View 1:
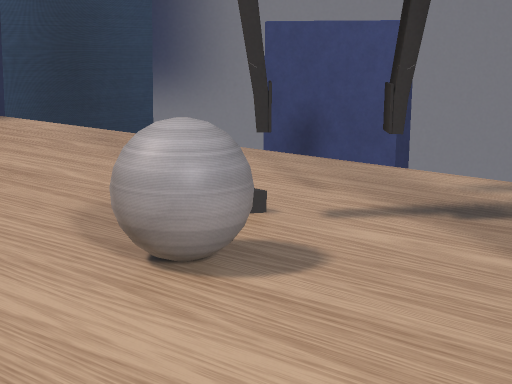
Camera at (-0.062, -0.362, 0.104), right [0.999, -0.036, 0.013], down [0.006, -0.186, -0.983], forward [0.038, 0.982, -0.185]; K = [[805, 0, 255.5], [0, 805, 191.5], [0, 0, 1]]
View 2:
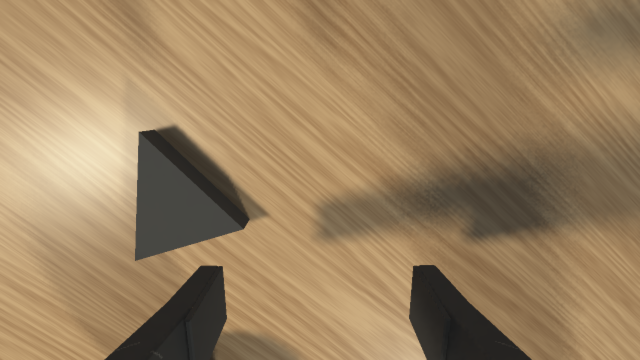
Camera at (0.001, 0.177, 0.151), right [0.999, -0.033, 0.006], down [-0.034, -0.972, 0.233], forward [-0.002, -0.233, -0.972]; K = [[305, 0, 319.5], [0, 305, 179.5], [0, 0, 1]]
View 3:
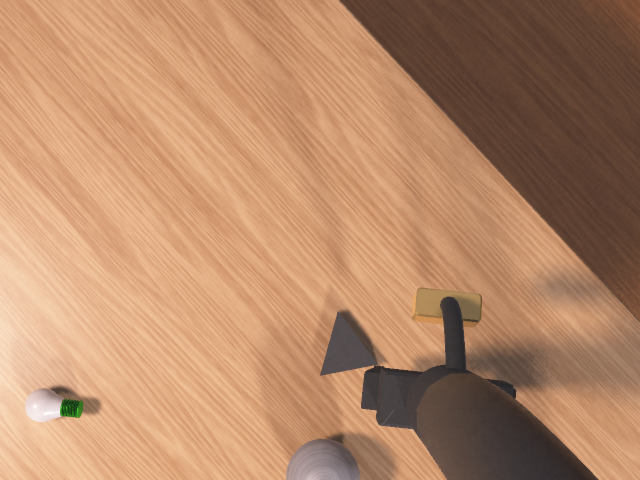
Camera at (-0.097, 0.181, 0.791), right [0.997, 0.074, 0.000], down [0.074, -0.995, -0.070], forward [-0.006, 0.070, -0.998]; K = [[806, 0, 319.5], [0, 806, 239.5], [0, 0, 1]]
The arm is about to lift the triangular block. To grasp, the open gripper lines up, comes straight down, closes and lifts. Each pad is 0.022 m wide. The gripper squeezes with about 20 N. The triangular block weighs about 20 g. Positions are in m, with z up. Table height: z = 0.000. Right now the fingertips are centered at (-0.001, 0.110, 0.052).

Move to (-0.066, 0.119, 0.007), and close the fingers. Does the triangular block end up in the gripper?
Yes

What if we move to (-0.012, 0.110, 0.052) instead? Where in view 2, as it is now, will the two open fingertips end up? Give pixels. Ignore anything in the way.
(194, 293) and (380, 293)

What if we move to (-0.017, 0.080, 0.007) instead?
(225, 293) and (353, 293)

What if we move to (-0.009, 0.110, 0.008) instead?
(235, 241) and (370, 241)

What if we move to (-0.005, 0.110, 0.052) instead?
(214, 293) and (399, 292)

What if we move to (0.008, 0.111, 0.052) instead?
(249, 289) and (435, 288)

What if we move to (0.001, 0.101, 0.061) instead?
(225, 333) and (423, 332)
